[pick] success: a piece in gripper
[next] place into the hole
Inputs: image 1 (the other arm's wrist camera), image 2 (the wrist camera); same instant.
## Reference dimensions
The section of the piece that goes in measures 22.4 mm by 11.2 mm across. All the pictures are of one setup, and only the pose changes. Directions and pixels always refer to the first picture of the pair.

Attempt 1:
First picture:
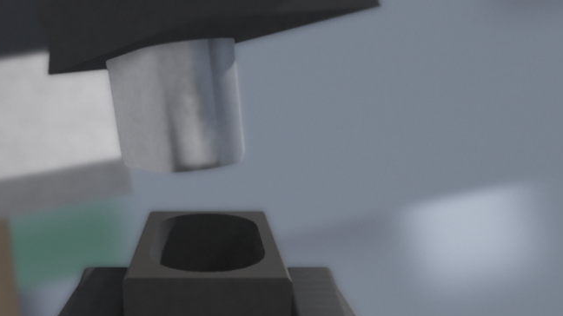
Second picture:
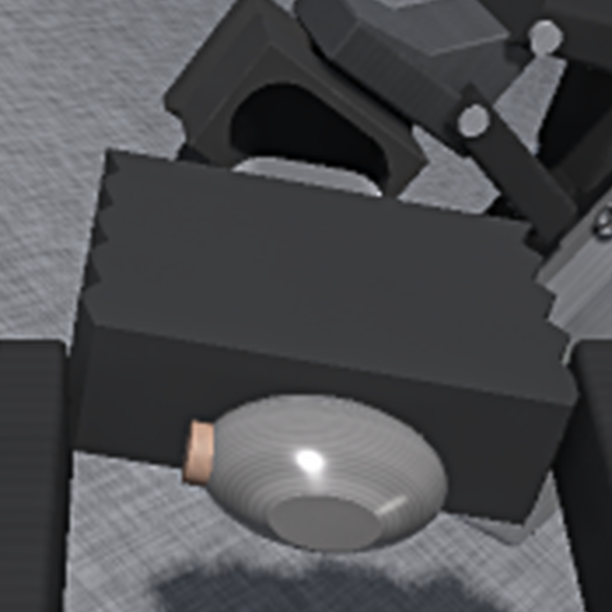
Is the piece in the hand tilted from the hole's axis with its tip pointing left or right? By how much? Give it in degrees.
Right, 7°
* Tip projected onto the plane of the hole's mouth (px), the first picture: [181, 237]
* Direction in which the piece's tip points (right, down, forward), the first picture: [0.12, 0.96, 0.27]

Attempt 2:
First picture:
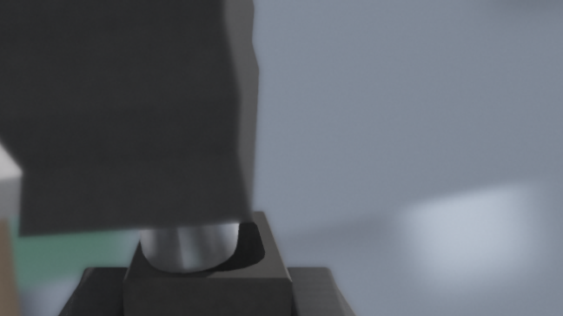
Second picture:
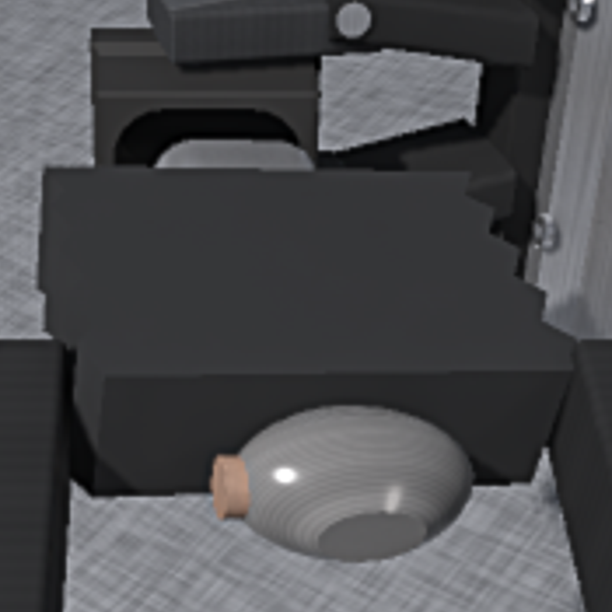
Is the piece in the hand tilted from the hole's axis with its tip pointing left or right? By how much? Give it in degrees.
Right, 7°
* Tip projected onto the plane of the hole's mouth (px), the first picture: [196, 245]
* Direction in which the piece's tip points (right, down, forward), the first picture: [0.12, 0.88, 0.47]

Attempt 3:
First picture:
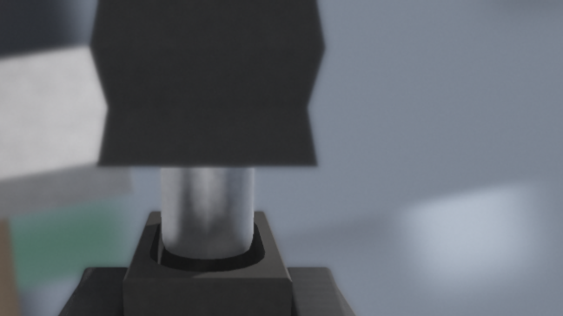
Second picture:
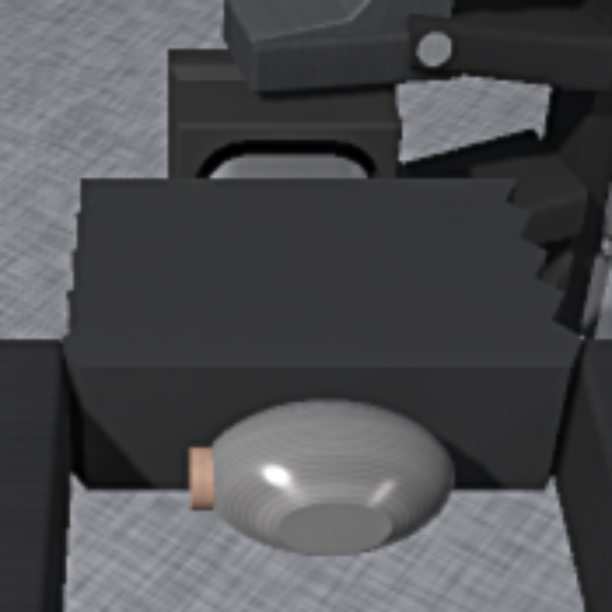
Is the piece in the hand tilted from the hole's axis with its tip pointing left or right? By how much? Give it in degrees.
0°
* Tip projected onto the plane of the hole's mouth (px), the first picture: [207, 238]
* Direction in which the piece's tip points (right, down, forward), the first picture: [0.00, 0.95, 0.32]

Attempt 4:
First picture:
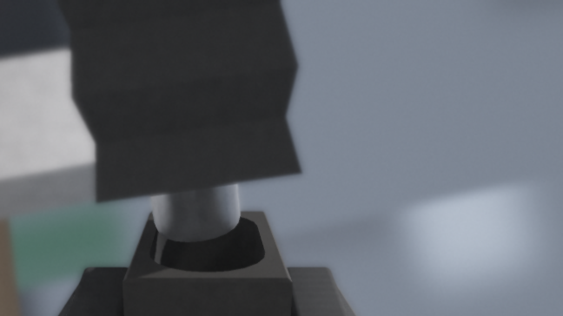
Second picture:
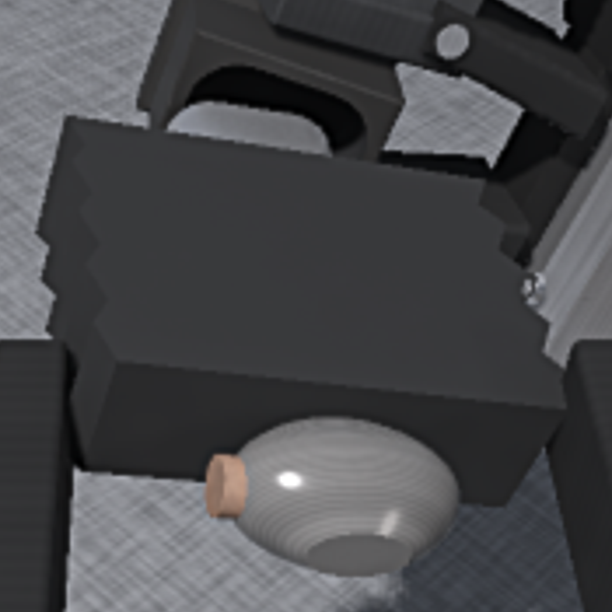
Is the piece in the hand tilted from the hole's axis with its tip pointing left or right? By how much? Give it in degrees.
Right, 7°
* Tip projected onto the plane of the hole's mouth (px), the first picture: [195, 229]
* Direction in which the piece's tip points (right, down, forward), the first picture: [0.11, 0.87, 0.48]
